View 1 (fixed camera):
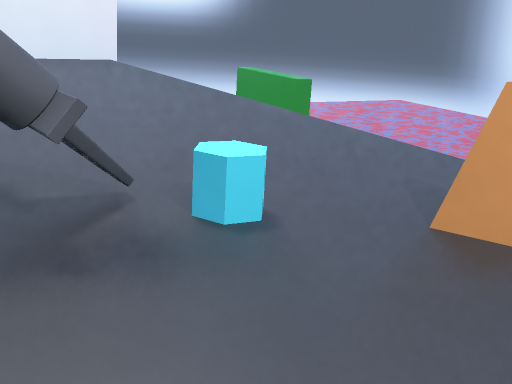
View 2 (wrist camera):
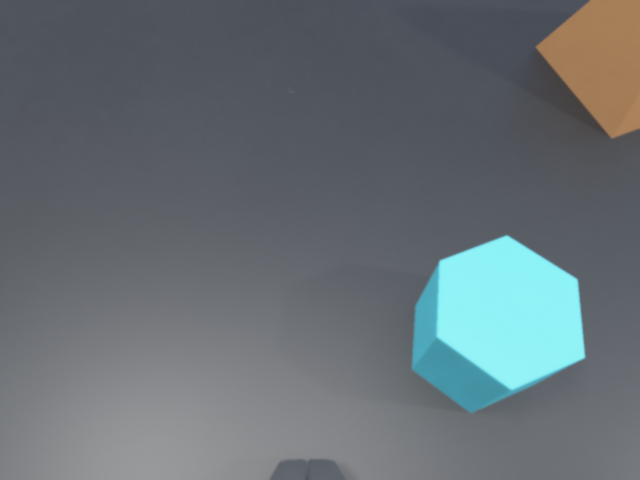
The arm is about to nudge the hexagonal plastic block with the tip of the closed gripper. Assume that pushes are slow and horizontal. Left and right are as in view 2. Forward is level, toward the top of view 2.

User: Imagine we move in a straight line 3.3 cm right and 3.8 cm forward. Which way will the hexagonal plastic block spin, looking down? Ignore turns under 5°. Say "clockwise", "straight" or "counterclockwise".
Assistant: clockwise
